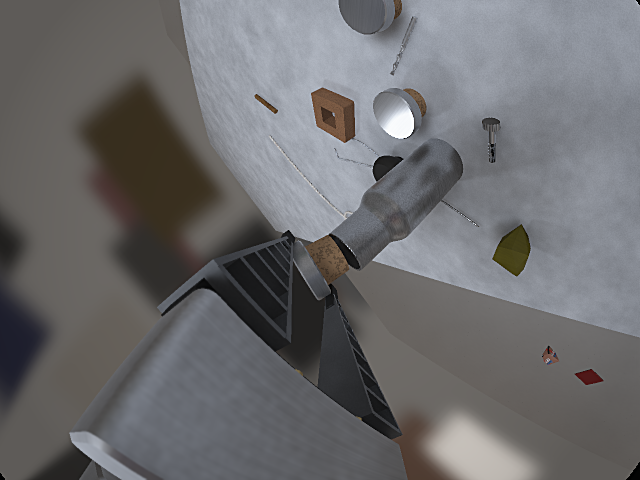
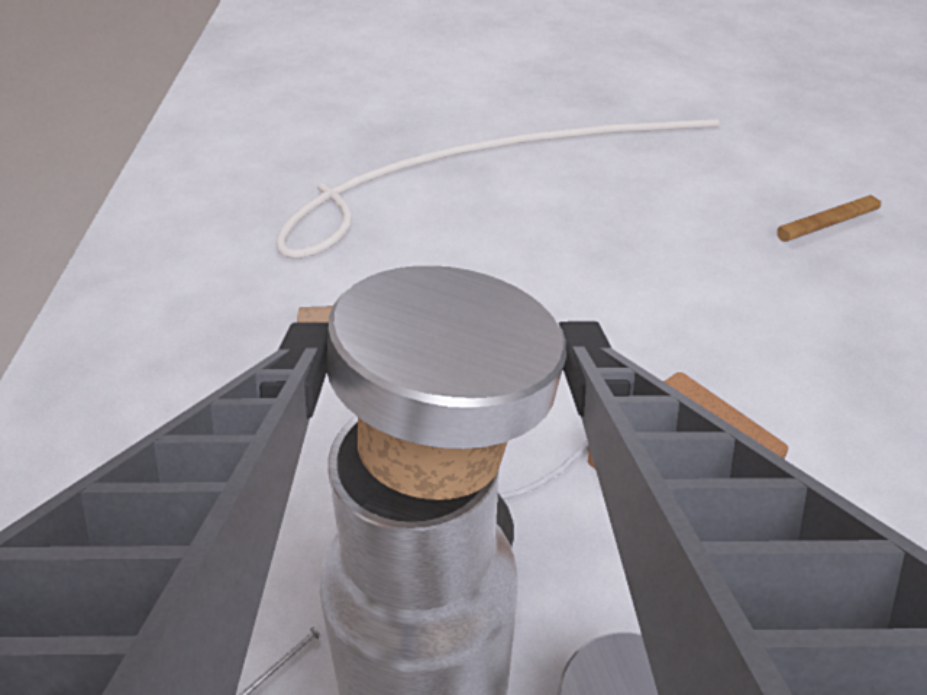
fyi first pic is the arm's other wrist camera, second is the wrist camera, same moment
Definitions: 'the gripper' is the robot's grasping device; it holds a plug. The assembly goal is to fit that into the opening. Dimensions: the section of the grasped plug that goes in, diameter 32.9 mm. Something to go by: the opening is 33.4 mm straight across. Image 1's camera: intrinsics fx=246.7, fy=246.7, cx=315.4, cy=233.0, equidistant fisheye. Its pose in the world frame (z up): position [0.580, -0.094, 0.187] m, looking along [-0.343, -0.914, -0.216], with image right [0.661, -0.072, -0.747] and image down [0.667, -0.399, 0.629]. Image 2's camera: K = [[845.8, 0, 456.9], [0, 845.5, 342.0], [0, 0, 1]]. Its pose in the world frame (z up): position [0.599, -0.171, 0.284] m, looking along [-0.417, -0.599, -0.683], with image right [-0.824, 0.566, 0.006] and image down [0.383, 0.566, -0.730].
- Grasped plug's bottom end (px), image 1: (337, 252)
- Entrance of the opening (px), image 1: (344, 252)
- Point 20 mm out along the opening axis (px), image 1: (324, 270)
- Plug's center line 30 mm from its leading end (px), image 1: (303, 273)
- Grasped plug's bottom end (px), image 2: (430, 445)
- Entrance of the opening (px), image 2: (413, 457)
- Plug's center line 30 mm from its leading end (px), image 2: (448, 331)
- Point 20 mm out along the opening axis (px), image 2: (411, 393)
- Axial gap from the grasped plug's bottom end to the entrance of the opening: 3.9 mm
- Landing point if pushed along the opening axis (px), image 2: (430, 457)
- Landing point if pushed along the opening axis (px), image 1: (341, 249)
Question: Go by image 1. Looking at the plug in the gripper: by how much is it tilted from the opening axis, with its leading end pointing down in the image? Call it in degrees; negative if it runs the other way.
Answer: +10
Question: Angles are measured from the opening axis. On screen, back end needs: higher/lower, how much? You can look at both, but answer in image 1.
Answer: Lower, 10°
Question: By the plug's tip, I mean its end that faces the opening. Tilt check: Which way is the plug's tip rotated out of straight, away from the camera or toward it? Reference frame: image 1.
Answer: The tip is rotated 4° toward the camera.
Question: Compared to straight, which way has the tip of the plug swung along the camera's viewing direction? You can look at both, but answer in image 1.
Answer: Toward the camera
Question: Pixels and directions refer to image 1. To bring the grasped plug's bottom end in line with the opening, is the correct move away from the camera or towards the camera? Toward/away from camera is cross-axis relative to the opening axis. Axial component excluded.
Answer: Away
